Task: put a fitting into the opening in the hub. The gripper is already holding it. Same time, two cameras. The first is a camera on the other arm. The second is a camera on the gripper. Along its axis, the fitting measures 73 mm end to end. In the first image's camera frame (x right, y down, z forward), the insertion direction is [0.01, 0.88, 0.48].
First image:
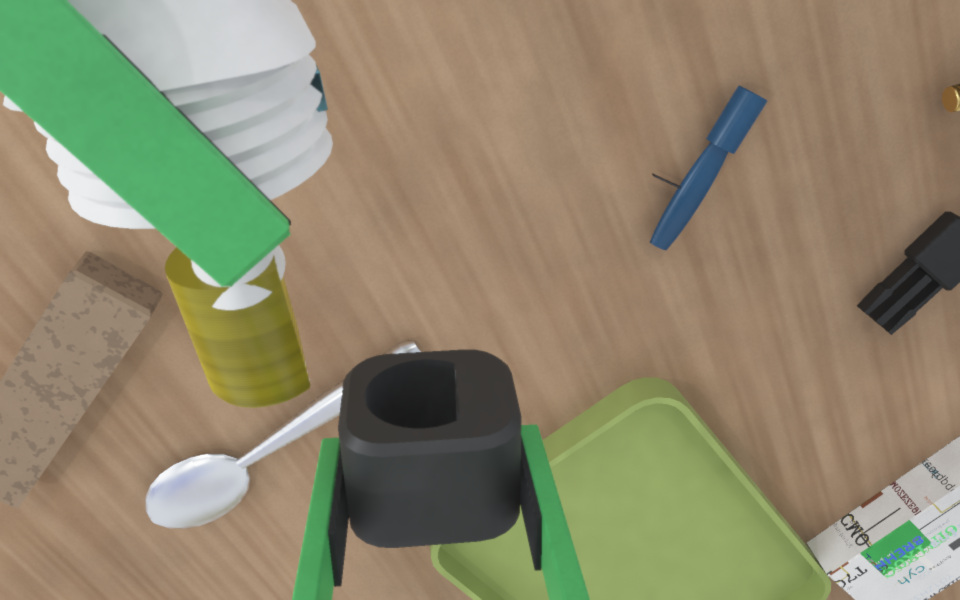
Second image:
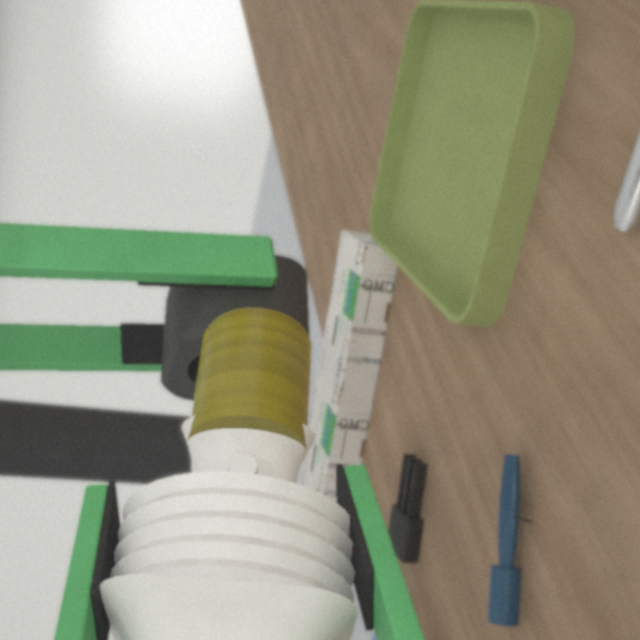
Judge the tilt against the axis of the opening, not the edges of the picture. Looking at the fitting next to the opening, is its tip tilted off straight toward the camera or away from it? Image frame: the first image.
Its tip is tilted off away from the camera.

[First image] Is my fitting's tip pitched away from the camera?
Yes.

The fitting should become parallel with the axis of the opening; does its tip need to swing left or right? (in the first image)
Left

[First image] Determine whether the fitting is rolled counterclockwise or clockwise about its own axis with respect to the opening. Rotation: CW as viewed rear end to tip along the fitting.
Counterclockwise

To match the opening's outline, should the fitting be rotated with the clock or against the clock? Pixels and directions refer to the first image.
with

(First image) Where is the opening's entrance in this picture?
(423, 391)

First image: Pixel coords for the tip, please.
(271, 368)

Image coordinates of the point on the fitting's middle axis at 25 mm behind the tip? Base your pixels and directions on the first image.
(229, 240)

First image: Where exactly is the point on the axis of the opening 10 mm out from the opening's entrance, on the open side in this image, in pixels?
(420, 343)

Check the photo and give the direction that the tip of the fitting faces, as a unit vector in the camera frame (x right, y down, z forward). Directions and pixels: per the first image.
[0.09, 0.81, 0.57]

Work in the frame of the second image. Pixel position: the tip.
(257, 341)

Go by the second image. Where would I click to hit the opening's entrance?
(235, 372)

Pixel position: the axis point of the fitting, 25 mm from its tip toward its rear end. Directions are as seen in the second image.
(245, 458)

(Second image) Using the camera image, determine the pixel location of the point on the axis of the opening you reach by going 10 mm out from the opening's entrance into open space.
(234, 414)

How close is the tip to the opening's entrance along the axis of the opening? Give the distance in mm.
7 mm

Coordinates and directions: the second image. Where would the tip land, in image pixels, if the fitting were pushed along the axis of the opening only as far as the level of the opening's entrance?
(258, 308)

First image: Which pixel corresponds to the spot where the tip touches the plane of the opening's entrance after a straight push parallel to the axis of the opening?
(277, 403)
